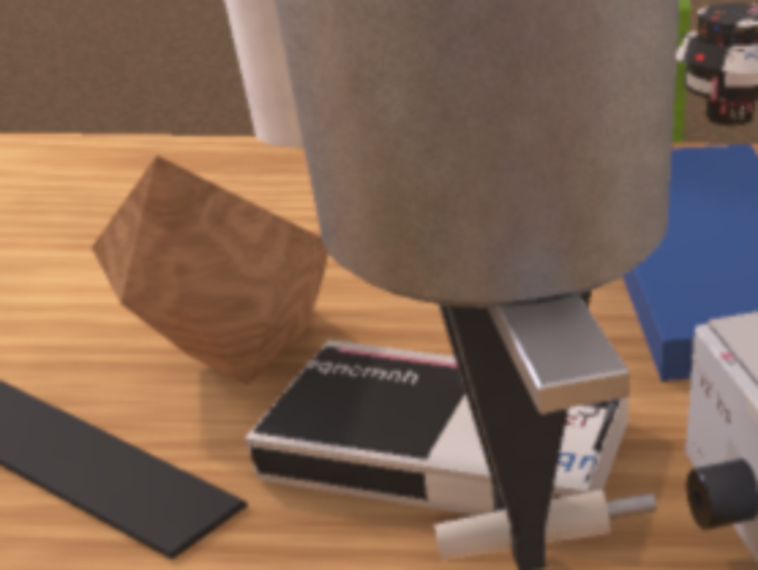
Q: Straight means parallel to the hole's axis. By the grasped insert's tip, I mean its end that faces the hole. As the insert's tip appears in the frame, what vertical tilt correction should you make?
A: Tip tilted up

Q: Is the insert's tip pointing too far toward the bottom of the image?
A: Yes

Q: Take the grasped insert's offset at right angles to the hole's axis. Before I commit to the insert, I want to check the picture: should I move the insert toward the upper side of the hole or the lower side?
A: Move it toward the lower side in the picture.

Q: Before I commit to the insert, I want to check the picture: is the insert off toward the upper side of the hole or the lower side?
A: It's off toward the upper side in the picture.

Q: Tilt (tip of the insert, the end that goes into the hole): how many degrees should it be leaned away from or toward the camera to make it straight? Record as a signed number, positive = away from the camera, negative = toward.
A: 9°
